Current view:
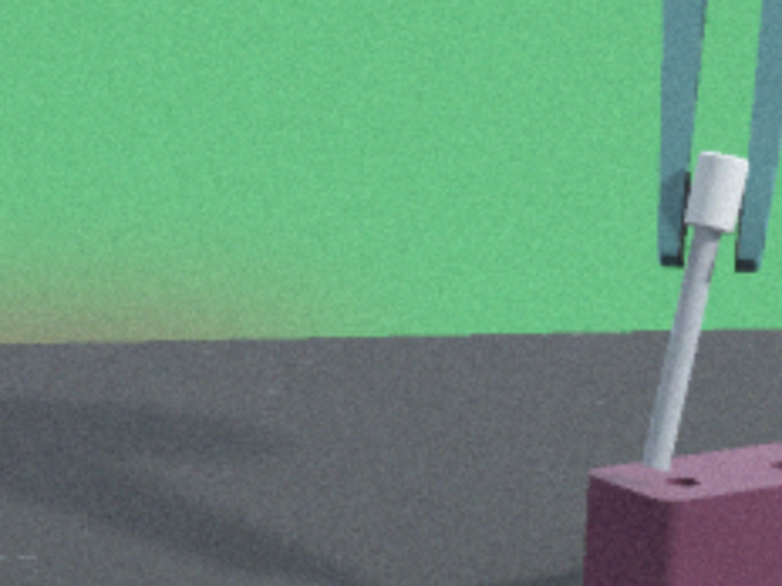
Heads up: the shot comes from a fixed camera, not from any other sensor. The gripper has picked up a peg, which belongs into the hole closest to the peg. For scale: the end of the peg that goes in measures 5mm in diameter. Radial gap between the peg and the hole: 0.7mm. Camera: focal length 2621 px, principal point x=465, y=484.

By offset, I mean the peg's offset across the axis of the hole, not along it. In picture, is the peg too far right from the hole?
No
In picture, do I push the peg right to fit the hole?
Yes
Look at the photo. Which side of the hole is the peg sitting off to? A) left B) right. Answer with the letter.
A
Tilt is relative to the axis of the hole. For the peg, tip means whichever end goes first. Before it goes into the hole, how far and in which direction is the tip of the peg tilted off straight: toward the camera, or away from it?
12° toward the camera
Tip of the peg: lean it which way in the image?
Right
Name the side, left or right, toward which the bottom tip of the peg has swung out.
left
